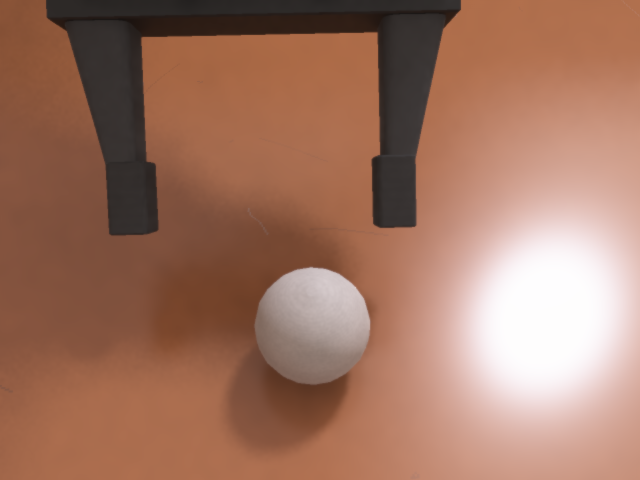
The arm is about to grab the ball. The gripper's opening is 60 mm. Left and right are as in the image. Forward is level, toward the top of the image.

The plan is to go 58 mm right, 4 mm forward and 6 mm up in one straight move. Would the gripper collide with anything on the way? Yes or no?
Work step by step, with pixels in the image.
Path of the gripper's tip: (265, 229) to (478, 204)
Height above the table: 26 mm to 31 mm
Nothing is in the way.
Answer: No
